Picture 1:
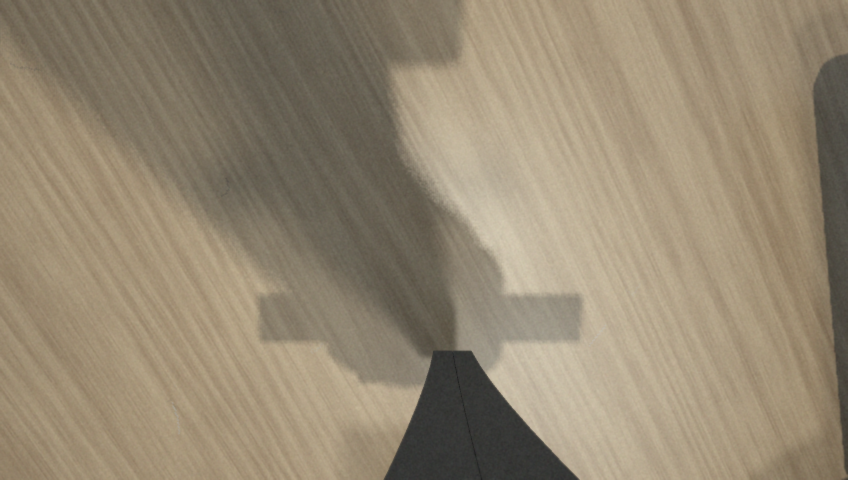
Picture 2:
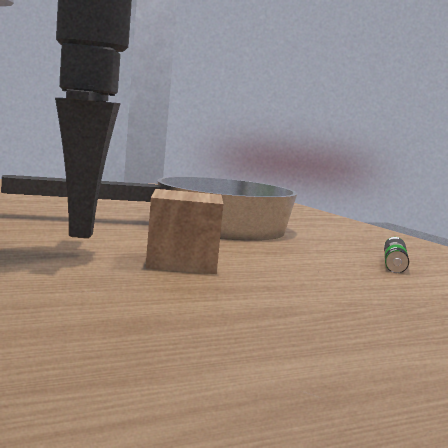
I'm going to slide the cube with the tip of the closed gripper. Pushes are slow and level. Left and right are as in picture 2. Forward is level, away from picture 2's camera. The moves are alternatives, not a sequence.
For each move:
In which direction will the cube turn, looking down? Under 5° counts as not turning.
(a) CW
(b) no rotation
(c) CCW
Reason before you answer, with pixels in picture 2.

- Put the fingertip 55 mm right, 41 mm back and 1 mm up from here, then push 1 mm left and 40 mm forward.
Center of mass: (185, 229)
Path: (151, 253) to (155, 241)
Looking along the push, its line passes 21 mm left of the center of mass.
Pushing on the left turns it clockwise.
Answer: a

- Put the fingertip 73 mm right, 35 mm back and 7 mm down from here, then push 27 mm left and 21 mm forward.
Center of mass: (185, 229)
Path: (178, 266) to (141, 255)
Looking along the push, its line passes 30 mm left of the center of mass.
Pushing on the left turns it clockwise.
Answer: a

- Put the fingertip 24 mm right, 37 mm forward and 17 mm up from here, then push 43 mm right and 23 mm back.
Center of mass: (185, 229)
Path: (123, 208) to (178, 218)
Looking along the push, its line passes 7 mm left of the center of mass.
Pushing on the left turns it clockwise.
Answer: a
